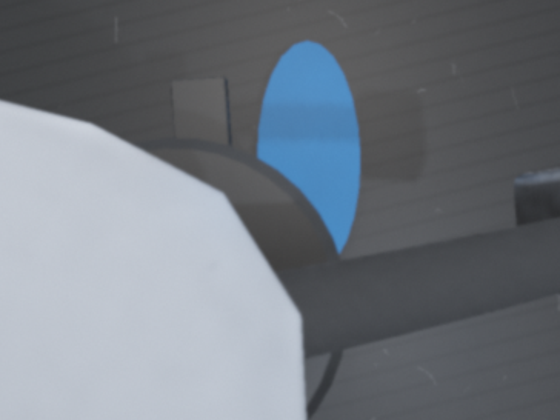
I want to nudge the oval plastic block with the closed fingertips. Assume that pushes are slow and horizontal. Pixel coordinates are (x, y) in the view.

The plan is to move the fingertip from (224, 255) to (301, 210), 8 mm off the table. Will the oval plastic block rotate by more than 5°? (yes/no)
yes
